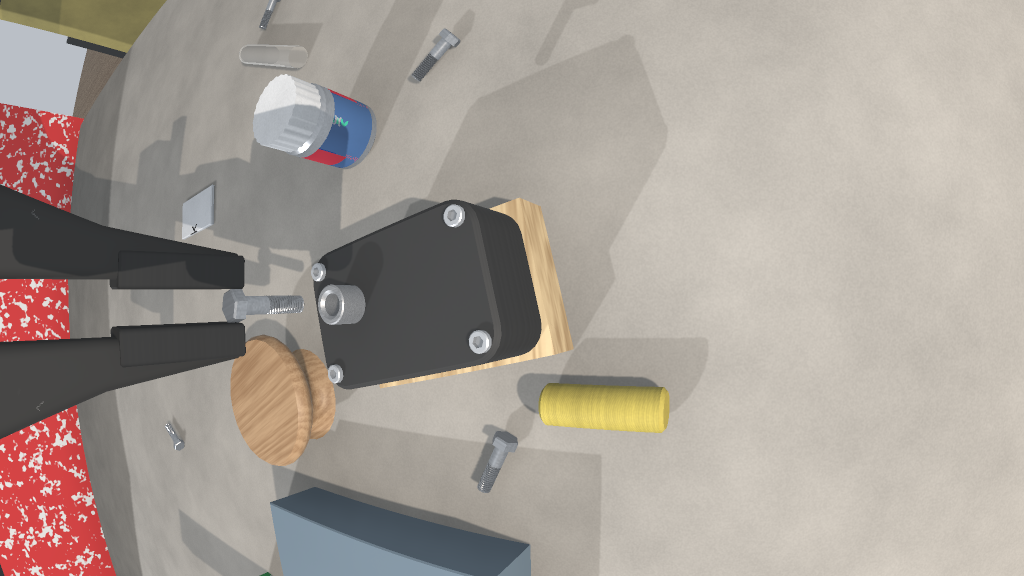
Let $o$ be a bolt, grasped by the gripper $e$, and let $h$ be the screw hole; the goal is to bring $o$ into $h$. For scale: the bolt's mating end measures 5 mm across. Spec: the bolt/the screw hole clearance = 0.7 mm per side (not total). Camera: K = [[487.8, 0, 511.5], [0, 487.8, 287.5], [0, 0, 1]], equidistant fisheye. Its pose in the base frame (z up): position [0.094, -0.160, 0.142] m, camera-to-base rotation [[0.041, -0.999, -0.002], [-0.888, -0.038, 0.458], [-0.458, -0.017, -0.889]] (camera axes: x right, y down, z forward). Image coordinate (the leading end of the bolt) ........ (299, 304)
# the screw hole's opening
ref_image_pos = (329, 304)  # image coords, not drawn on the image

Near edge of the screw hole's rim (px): (337, 304)
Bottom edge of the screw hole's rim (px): (330, 316)
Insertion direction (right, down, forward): [0.46, 0.02, 0.89]
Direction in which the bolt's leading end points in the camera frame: [0.50, 0.00, 0.87]
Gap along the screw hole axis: 7.5 mm
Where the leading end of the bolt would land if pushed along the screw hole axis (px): (319, 303)
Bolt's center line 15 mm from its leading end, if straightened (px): (255, 304)
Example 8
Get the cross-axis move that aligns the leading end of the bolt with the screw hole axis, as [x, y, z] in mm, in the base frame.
[0.0, -4.4, 0.0]
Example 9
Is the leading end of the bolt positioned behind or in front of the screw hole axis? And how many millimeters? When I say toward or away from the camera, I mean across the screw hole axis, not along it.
Behind, 4.4 mm
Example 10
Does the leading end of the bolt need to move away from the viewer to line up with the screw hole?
No
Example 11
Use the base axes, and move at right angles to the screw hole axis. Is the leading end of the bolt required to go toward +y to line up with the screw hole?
No
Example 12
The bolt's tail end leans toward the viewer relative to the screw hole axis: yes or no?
No
